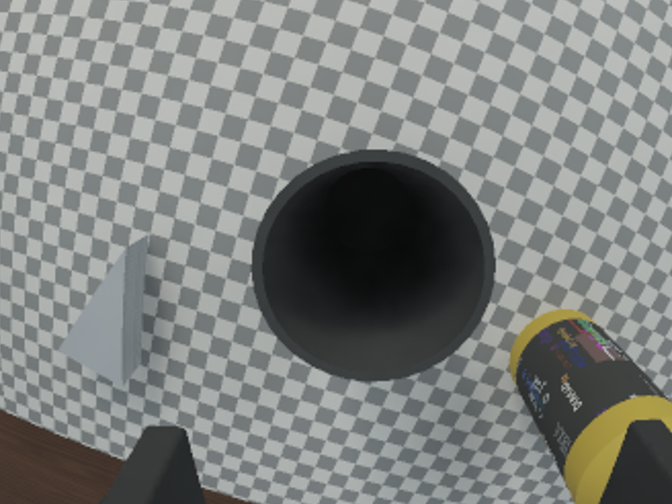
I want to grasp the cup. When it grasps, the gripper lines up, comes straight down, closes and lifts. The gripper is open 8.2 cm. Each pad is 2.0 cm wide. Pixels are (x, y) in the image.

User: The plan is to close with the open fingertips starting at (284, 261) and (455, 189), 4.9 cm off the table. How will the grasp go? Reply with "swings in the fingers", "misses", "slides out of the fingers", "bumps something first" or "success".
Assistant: success
